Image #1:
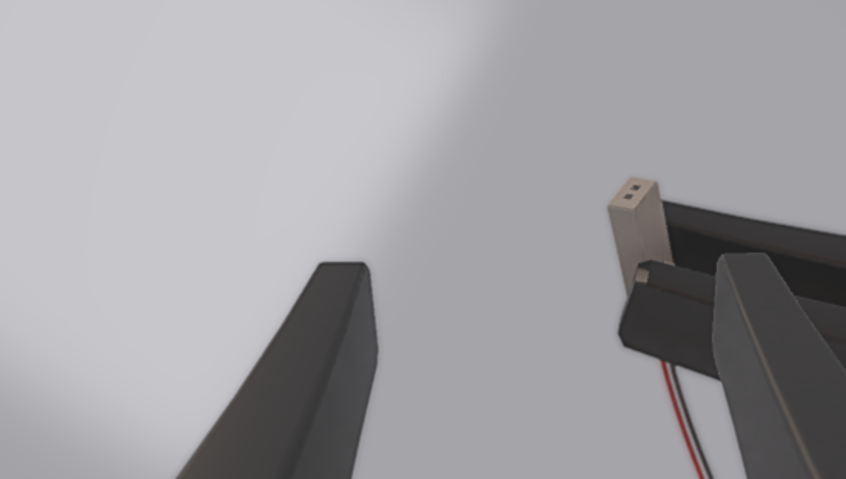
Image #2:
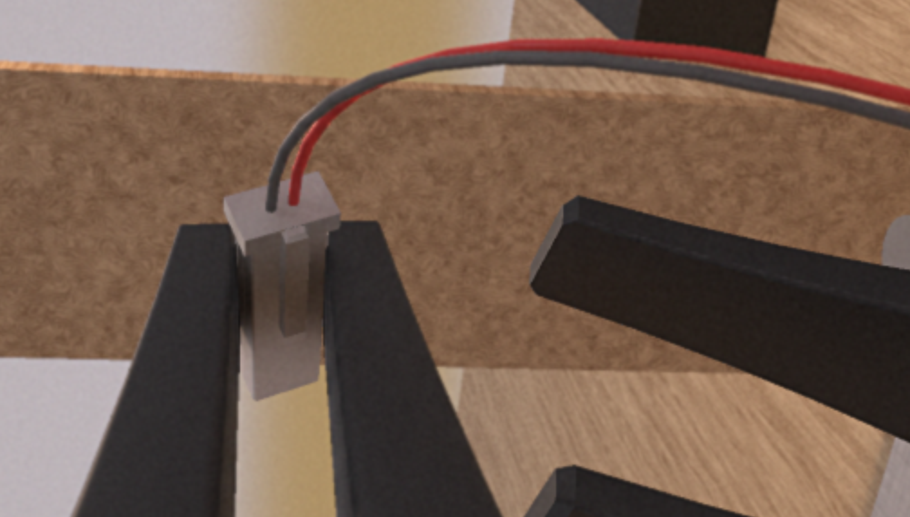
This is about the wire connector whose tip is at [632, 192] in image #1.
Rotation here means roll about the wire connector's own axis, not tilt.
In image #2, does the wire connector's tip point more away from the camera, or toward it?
away
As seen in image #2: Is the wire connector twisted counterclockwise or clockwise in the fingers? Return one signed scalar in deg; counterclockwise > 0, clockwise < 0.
20
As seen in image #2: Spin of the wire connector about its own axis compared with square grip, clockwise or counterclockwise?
counterclockwise
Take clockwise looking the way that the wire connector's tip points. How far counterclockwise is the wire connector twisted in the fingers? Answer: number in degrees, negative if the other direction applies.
20
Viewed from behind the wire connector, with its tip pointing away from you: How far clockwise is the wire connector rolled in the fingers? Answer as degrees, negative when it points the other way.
-20
